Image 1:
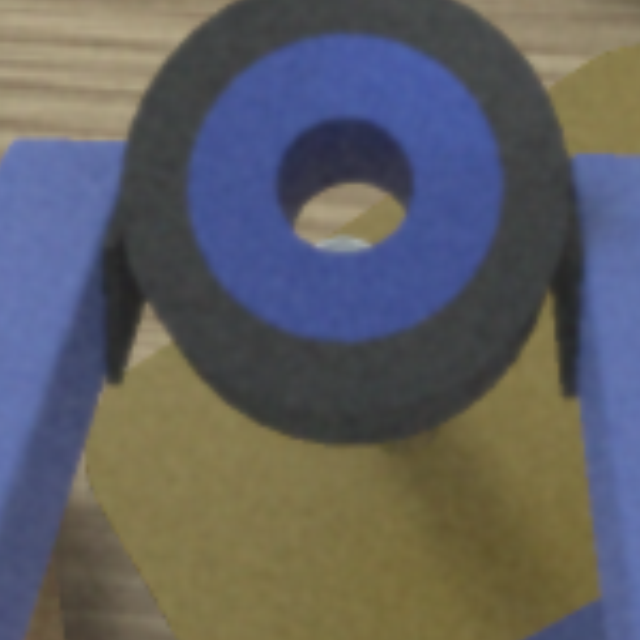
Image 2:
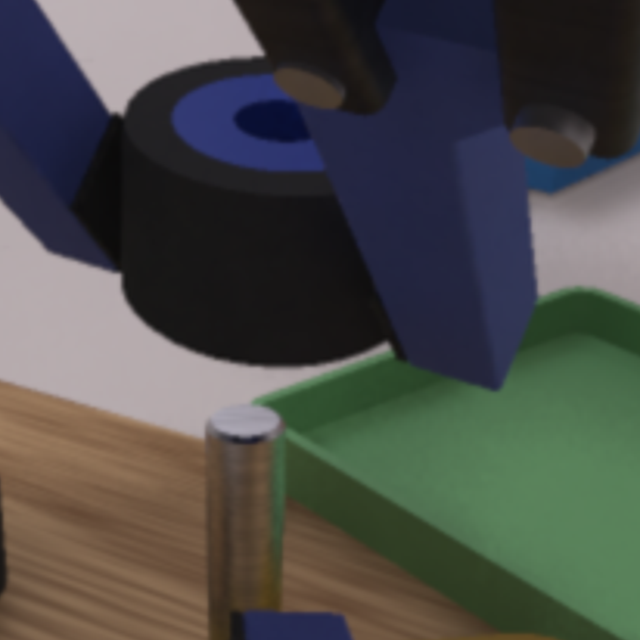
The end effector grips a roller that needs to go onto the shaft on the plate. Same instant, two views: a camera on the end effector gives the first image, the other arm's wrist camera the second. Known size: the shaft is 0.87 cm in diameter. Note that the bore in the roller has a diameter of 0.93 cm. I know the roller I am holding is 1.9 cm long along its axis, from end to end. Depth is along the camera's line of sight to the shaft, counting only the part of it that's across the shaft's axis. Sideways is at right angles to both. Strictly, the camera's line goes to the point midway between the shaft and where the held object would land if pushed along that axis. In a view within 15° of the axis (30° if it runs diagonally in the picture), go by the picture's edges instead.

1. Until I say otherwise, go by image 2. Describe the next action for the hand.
Tilt the roller's tail end 3.4° to the left and 7.7° away from the viewer, pivoting on its leading end. Move the roller 2.4 mm to the left and 3.2 mm away from the viewer. Then guide it straight on.
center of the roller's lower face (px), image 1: (352, 243)
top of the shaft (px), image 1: (339, 284)
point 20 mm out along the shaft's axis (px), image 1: (301, 206)
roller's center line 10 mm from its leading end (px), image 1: (348, 213)
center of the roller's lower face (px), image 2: (268, 289)
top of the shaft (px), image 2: (245, 419)
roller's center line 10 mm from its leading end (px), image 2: (275, 202)
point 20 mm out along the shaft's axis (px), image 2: (245, 247)
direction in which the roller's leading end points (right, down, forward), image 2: [-0.01, 0.80, 0.60]
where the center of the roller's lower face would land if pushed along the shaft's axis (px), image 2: (267, 433)
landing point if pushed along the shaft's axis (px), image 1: (380, 305)
